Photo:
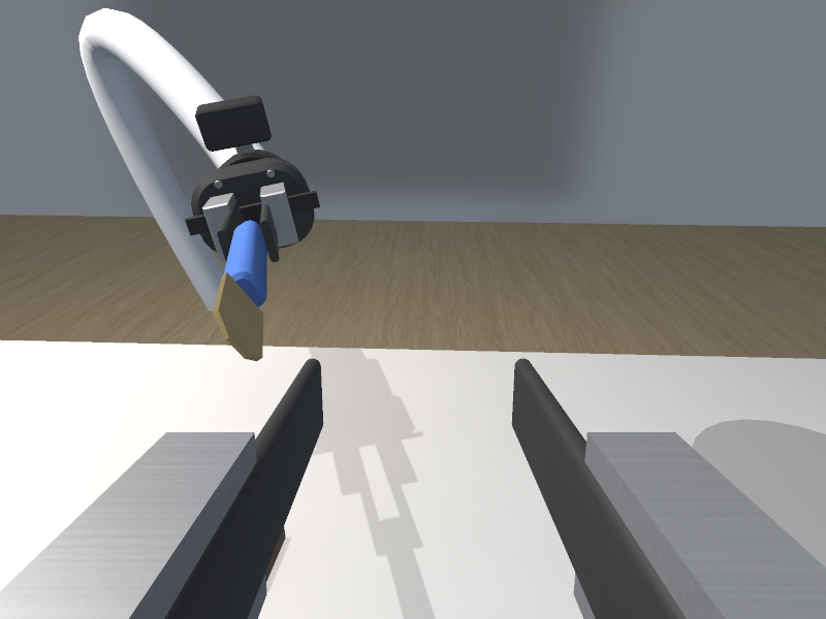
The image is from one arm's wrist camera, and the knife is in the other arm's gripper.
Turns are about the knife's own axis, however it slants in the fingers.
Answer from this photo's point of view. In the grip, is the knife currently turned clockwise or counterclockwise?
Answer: Counterclockwise
